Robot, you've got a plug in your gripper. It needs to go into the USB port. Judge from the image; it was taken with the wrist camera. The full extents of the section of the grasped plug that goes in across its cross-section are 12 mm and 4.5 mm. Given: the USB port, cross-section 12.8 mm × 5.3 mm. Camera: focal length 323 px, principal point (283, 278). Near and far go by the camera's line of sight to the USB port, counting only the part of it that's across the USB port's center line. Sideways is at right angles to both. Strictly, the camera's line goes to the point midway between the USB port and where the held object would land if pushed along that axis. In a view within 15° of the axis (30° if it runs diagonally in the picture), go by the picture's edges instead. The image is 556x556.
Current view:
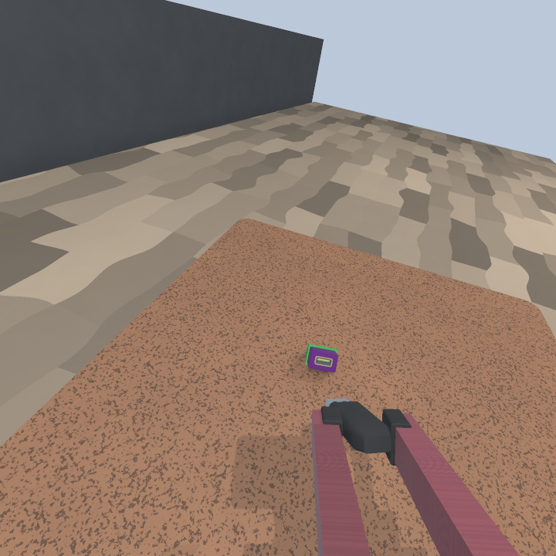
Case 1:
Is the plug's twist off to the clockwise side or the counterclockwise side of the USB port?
counterclockwise
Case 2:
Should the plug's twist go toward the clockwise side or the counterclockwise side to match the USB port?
clockwise
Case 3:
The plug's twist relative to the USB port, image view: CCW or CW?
CCW
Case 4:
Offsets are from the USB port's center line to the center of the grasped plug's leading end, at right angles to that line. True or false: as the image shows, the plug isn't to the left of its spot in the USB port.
False
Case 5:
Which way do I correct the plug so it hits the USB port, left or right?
right
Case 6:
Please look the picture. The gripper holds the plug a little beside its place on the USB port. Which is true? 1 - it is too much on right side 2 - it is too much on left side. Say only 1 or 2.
2
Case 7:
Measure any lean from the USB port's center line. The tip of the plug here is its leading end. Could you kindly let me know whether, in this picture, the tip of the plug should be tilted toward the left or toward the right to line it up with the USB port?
The tip should be tilted toward the right.
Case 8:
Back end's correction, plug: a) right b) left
b
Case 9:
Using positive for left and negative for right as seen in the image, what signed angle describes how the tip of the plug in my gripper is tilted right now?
10°
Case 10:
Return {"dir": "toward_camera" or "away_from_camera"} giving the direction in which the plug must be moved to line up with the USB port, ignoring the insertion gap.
{"dir": "away_from_camera"}
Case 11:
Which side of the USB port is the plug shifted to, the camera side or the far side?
The camera side, 2.5 mm.
